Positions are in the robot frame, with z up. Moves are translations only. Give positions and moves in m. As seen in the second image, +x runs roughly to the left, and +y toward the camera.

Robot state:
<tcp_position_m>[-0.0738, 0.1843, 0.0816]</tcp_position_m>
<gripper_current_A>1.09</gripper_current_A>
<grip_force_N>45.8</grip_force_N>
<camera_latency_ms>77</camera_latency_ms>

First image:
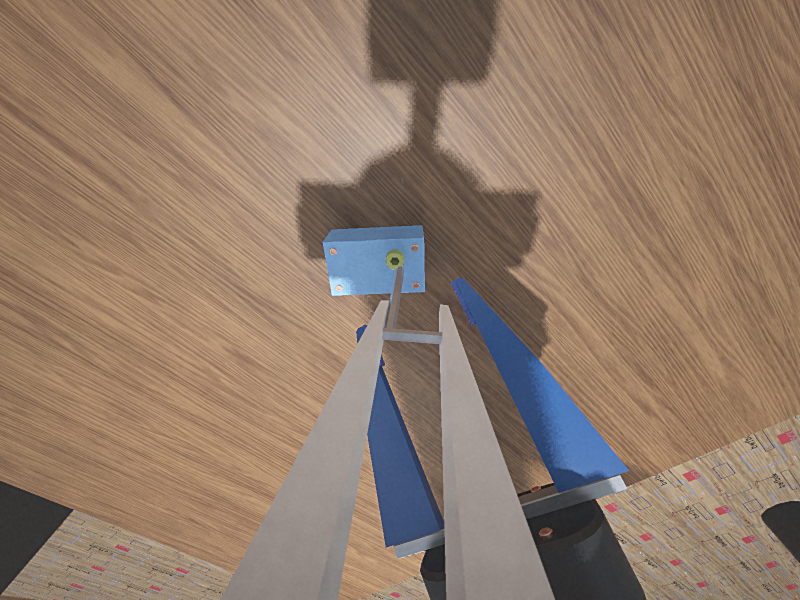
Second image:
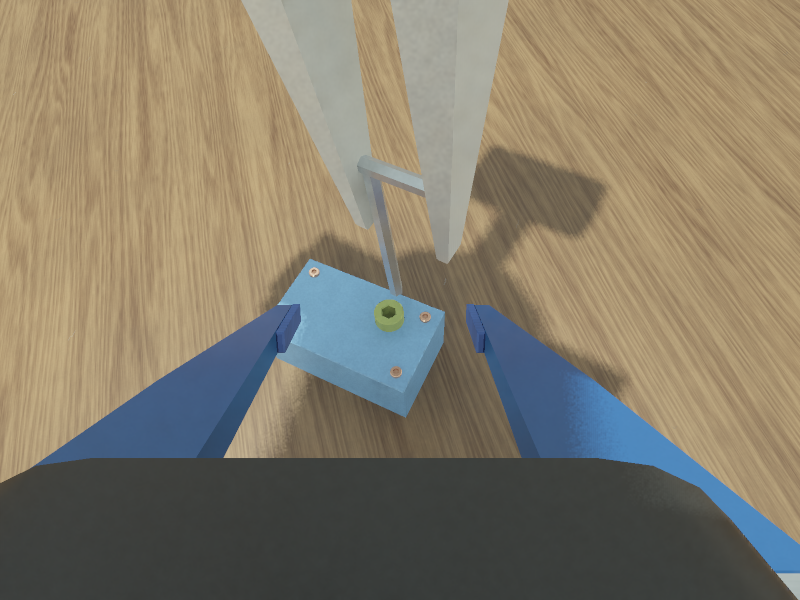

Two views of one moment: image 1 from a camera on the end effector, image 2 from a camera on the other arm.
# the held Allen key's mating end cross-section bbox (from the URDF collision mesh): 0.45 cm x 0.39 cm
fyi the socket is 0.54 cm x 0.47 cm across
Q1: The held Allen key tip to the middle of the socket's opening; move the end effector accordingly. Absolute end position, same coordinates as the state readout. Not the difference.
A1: [-0.0703, 0.1838, 0.0673]
